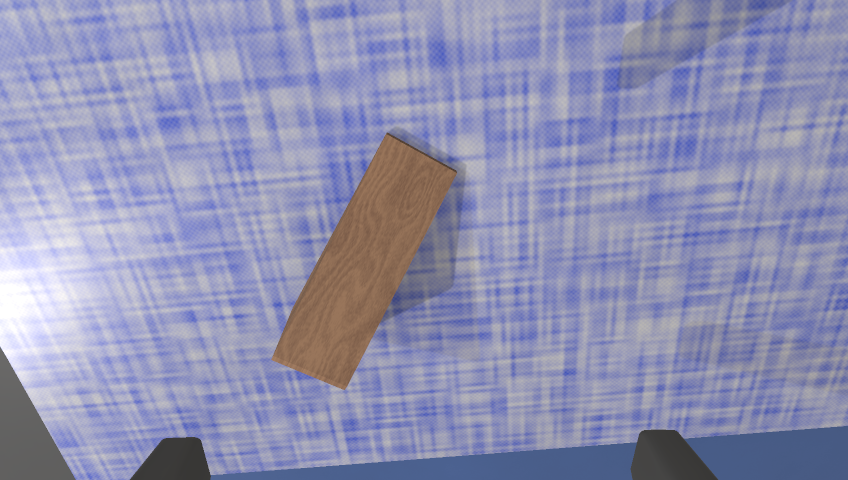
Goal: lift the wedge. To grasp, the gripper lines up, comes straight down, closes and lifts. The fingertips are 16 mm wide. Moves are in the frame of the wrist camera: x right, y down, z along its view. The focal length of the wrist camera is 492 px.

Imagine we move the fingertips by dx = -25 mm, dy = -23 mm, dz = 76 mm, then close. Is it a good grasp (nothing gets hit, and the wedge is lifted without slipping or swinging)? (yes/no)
yes

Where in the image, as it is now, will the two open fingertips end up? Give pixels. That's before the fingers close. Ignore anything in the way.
(227, 304) and (478, 301)

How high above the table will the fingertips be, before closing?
15 mm

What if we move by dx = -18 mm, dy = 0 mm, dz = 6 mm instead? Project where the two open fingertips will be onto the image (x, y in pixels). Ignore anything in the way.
(138, 447) and (545, 441)
